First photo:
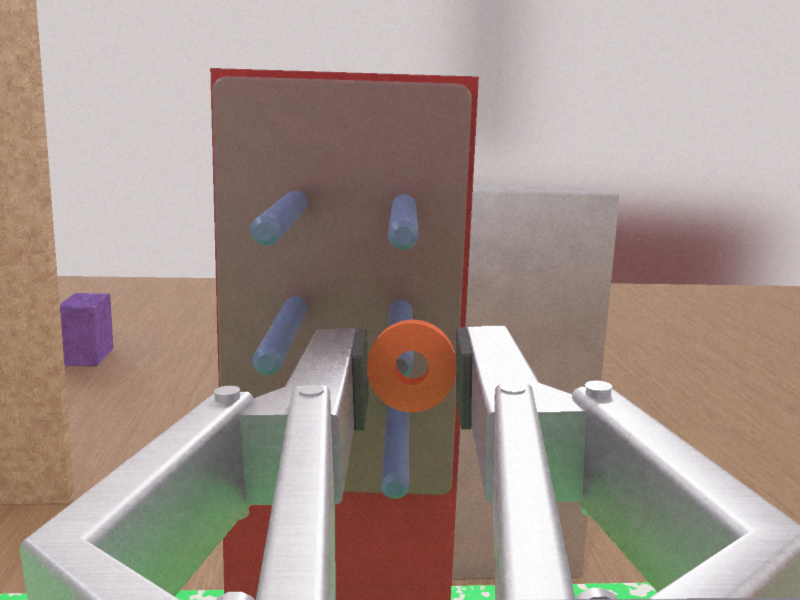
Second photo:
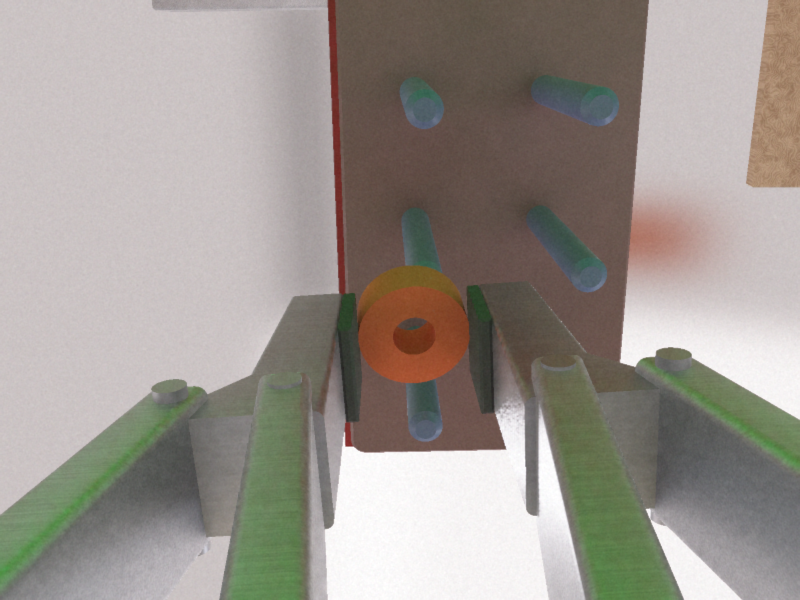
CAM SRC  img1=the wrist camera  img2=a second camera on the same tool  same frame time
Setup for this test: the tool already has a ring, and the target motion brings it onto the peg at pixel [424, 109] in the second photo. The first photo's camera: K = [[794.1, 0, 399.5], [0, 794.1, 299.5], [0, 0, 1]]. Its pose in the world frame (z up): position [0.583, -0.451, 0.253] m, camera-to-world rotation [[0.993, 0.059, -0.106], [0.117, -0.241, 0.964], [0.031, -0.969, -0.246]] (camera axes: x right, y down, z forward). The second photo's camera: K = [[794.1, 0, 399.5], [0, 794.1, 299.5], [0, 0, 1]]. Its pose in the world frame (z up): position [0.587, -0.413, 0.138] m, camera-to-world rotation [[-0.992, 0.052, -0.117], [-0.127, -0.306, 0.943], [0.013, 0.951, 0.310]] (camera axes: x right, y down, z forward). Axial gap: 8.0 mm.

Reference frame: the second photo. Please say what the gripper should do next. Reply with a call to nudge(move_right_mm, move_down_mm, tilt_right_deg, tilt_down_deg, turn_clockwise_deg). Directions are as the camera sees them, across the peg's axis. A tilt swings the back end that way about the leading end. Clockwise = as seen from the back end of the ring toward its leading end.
nudge(2.9, -38.7, -3, -10, 0)
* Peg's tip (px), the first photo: (395, 488)
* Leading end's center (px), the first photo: (412, 362)
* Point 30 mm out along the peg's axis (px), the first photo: (393, 549)
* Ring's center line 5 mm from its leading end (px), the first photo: (412, 365)
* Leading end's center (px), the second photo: (410, 312)
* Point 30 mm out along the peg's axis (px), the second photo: (434, 125)
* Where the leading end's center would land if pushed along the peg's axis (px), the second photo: (409, 300)
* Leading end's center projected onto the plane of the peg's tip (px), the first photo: (412, 352)
